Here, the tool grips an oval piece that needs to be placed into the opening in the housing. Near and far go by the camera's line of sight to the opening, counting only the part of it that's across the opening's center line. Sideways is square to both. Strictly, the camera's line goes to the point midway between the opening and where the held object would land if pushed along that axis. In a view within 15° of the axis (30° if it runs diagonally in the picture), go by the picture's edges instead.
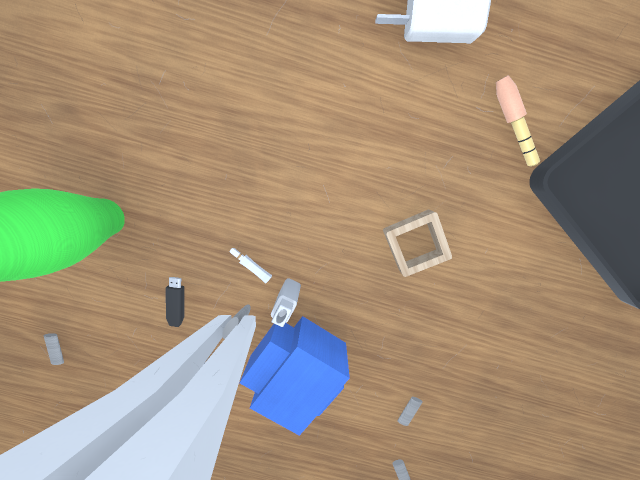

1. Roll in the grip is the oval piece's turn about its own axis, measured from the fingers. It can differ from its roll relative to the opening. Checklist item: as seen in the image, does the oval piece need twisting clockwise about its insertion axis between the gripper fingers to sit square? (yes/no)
No

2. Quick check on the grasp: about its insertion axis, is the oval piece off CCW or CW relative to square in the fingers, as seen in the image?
CW

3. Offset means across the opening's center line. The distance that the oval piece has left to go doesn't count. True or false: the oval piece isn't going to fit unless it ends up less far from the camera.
False

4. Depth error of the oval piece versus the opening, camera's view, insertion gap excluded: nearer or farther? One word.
nearer

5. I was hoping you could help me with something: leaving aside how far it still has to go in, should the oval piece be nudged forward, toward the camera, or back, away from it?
back

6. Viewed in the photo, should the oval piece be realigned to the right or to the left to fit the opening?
Right

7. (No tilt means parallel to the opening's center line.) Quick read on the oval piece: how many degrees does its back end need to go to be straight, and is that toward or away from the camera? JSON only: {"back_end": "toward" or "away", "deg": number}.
{"back_end": "away", "deg": 18}

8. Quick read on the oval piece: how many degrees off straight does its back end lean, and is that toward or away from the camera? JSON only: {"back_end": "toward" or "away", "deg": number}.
{"back_end": "toward", "deg": 18}
